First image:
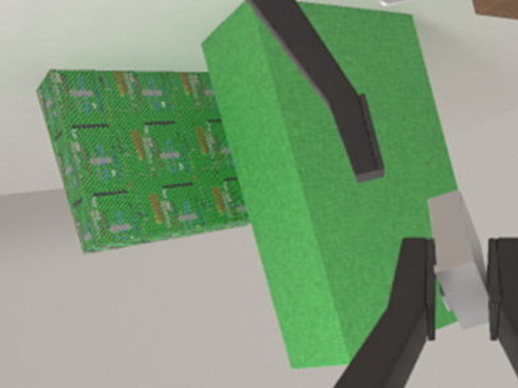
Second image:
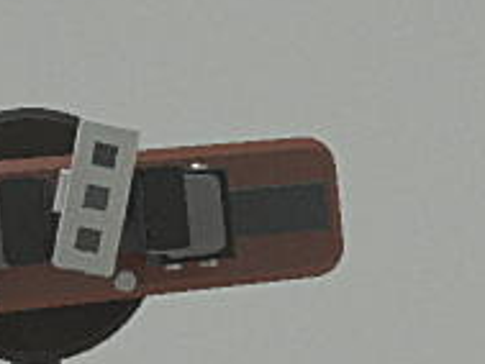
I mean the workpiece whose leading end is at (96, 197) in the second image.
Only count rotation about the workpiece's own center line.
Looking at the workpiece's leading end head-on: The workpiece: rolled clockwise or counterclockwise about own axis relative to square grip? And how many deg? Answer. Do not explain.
clockwise, 17°
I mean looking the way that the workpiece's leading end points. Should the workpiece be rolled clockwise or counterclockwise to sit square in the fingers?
clockwise
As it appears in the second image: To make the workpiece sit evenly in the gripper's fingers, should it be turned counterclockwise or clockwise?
counterclockwise
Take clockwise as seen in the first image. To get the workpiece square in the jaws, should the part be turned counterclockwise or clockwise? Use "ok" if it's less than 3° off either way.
clockwise
